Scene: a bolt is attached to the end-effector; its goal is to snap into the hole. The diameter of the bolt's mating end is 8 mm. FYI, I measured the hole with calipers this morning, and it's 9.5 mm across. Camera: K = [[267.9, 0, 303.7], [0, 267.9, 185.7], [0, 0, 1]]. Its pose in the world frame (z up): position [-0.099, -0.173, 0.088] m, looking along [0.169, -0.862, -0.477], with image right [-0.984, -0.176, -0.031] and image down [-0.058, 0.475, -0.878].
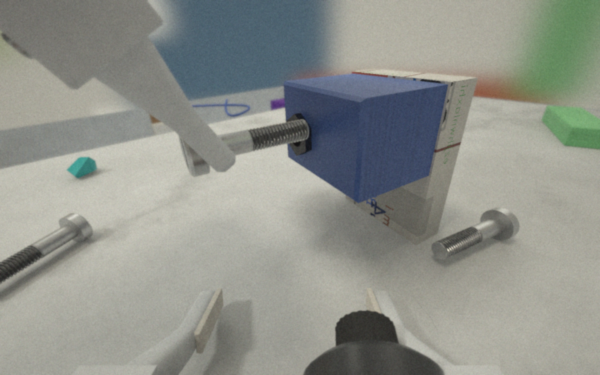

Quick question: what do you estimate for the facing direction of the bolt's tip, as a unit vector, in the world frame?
[-0.74, -0.67, 0.00]

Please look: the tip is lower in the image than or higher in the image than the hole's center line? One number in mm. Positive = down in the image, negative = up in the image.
-1.7
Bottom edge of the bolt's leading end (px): [306, 139]
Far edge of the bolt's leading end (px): [299, 130]
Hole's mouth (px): [295, 135]
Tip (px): [304, 129]

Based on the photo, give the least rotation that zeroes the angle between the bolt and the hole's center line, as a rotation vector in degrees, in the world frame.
[0, 0, 0]
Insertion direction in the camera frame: [0.85, -0.27, 0.44]
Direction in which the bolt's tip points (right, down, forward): [0.85, -0.27, 0.45]

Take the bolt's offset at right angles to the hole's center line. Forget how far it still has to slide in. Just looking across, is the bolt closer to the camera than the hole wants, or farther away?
closer

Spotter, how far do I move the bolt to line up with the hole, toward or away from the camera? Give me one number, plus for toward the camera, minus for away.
-9.7 mm

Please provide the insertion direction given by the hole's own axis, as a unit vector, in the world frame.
[-0.75, -0.66, 0.00]
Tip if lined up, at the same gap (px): [294, 136]
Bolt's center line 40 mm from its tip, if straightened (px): [197, 151]

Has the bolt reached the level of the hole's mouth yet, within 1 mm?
Yes

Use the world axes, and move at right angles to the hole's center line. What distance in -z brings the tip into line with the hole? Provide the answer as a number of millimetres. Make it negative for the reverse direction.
4.9
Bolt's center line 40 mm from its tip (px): [197, 151]
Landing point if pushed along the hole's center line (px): [305, 129]
